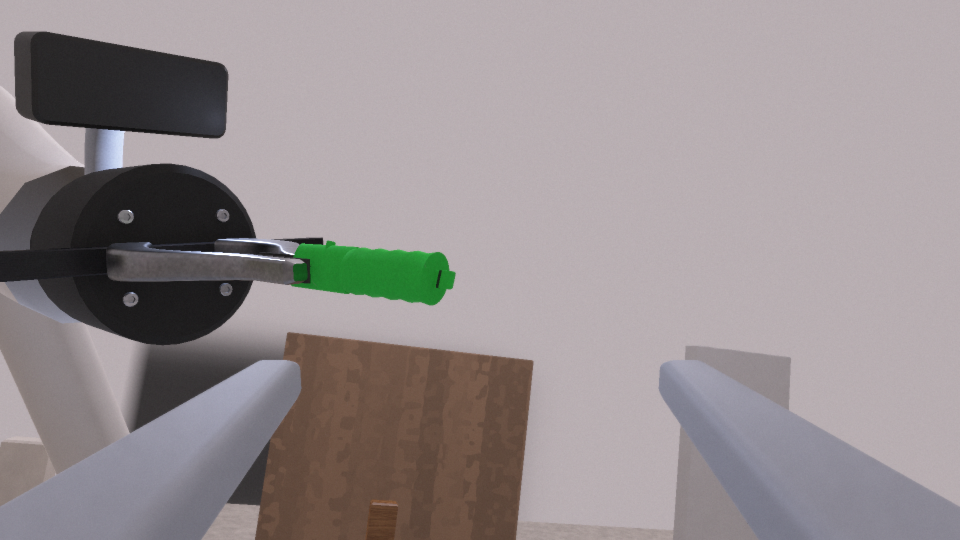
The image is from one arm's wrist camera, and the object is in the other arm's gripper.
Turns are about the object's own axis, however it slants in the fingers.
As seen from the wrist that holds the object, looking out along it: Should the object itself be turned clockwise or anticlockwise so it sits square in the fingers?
Clockwise
